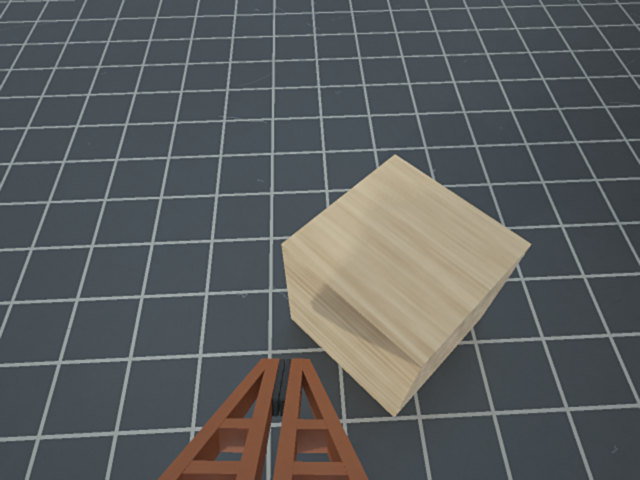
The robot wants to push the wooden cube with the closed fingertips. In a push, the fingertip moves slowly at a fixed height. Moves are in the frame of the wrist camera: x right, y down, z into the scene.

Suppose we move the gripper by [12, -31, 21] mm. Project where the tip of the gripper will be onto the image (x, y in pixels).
[329, 250]

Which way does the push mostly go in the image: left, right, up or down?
up

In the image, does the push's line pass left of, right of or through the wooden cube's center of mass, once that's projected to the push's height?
Left of it

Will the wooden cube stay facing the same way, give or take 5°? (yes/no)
no
